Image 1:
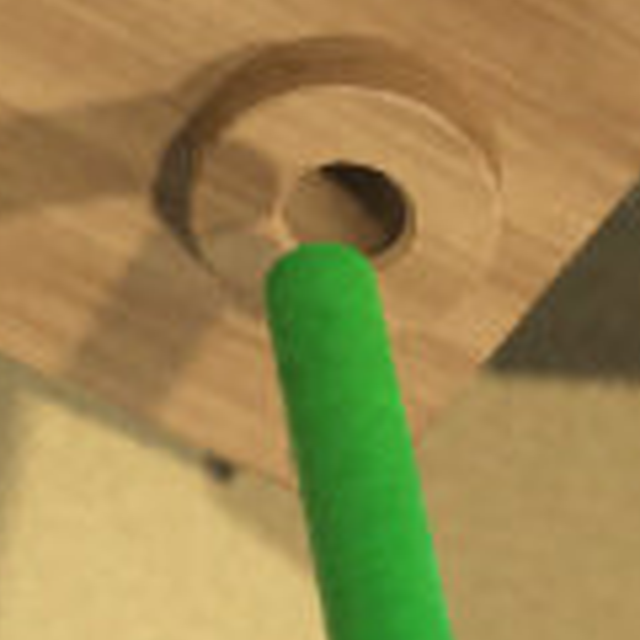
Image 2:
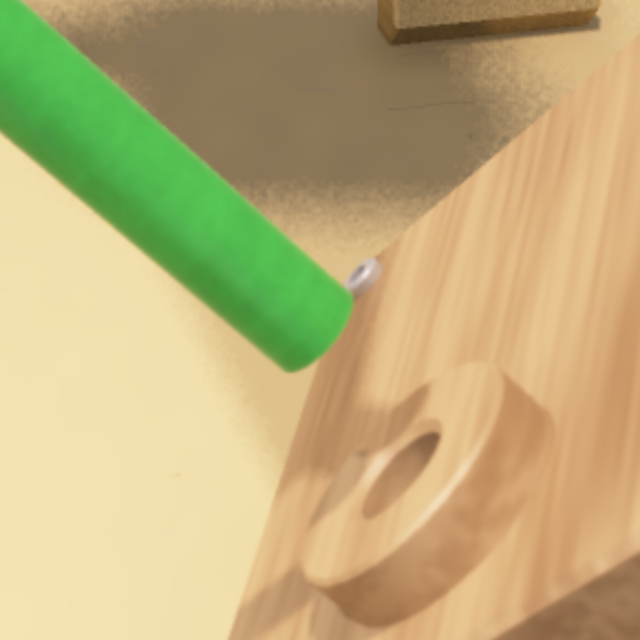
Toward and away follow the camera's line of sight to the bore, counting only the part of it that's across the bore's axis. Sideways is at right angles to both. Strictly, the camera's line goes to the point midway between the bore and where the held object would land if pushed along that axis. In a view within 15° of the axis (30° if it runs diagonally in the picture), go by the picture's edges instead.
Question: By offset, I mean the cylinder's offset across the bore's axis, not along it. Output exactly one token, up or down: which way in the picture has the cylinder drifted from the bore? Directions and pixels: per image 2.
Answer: up
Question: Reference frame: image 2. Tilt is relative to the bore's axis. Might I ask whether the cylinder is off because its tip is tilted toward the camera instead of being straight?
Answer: No
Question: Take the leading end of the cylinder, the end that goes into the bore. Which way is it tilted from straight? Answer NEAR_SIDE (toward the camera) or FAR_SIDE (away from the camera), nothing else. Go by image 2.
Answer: FAR_SIDE
